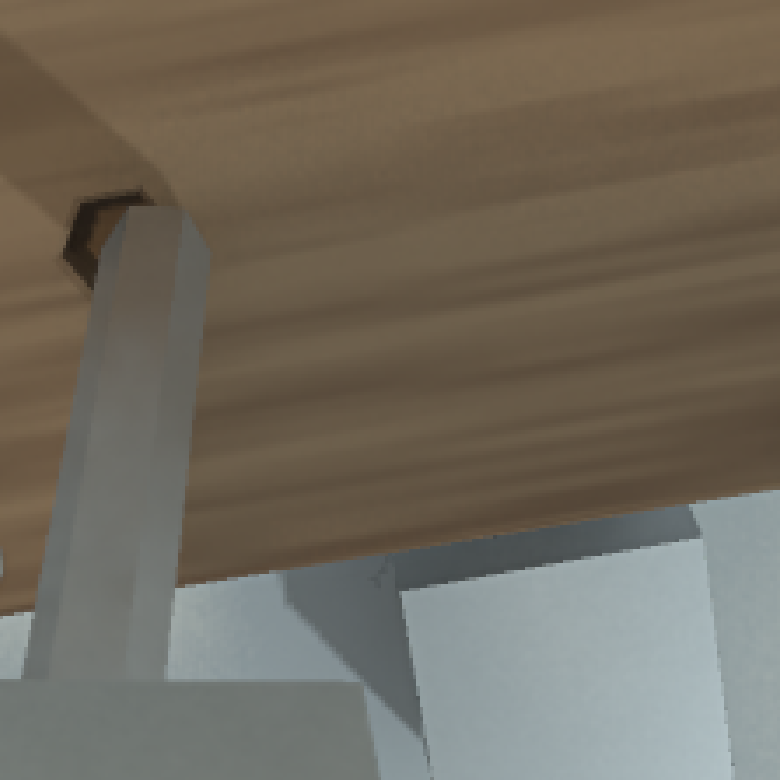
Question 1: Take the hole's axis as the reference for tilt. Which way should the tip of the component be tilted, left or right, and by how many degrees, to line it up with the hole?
Left, 4 degrees
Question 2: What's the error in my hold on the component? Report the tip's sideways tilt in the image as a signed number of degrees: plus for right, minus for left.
4°
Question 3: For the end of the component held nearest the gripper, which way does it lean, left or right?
left
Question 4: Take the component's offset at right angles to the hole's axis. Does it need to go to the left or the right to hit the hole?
left
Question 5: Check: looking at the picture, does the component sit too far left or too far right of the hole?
Too far right
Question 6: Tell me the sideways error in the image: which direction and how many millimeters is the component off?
Right, 3 mm
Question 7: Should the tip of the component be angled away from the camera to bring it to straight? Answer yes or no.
yes
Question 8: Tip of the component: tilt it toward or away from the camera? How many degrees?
Away, 6°
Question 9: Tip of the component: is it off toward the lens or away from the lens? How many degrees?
Toward the lens, 6°
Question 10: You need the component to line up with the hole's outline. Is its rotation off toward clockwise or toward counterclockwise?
It's off toward clockwise.
